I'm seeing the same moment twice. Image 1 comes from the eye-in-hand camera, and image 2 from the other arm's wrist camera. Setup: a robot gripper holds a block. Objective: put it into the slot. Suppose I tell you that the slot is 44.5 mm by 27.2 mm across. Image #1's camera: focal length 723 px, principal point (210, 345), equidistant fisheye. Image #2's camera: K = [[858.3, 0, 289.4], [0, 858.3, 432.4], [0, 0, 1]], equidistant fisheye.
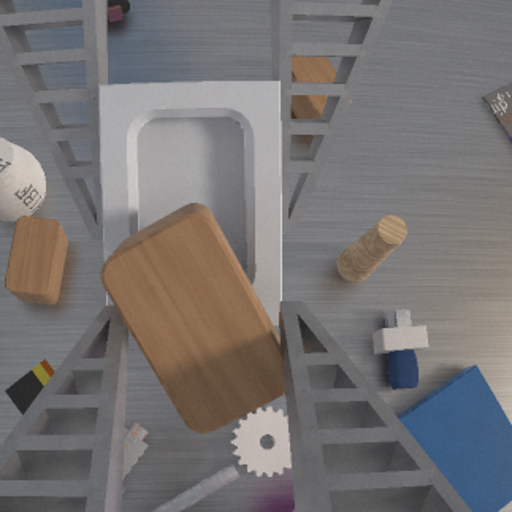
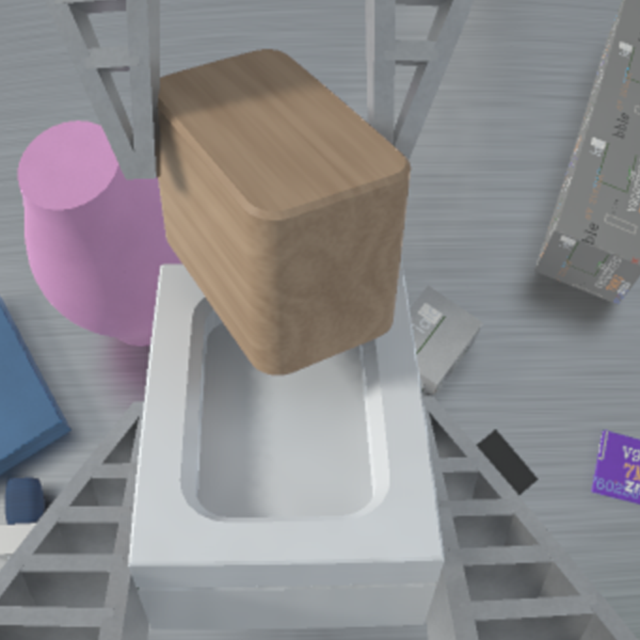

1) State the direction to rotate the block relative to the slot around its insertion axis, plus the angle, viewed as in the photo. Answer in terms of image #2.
clockwise, 28°
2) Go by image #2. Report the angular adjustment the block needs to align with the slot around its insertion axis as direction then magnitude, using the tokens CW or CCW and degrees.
CW 28
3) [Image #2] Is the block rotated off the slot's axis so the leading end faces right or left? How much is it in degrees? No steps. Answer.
0 degrees
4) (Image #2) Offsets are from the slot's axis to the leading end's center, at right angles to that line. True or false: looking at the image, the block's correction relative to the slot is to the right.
True
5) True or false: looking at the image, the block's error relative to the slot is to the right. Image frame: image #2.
False
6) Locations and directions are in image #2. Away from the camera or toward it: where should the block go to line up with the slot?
Toward it
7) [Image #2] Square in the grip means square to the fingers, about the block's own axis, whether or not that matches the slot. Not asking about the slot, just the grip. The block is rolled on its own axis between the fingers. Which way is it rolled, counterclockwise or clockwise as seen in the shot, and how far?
Counterclockwise, 28°
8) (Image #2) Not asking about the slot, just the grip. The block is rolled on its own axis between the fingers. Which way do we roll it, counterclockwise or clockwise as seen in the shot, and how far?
Clockwise, 28°
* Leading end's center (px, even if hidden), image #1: (199, 296)
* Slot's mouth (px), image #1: (191, 206)
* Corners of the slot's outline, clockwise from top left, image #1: (134, 118), (245, 115), (247, 293), (140, 296)
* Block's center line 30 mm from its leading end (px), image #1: (198, 325)
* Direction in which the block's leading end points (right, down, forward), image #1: [-0.01, -0.26, 0.96]
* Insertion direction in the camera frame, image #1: [-0.01, -0.26, 0.96]
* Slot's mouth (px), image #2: (283, 390)
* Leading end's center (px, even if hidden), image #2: (273, 277)
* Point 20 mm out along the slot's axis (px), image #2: (282, 301)
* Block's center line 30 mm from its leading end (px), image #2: (270, 131)
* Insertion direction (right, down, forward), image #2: [0.00, 0.60, 0.80]
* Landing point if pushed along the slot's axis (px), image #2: (274, 294)
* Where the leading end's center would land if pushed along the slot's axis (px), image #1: (199, 293)
